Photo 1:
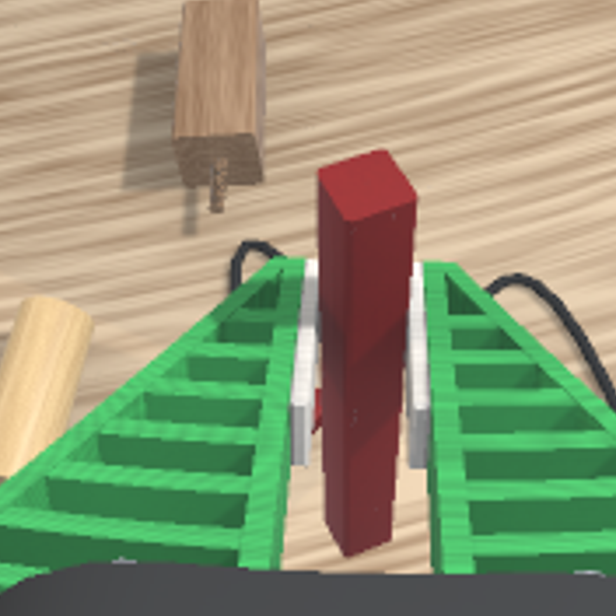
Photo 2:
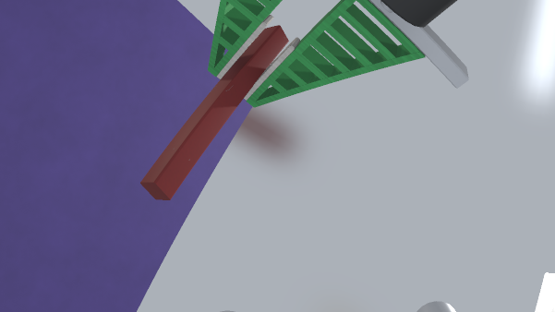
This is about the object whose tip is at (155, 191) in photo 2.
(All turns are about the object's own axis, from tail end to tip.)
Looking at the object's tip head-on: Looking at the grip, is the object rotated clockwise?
Yes
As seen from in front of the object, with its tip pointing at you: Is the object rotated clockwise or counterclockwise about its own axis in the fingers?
Clockwise
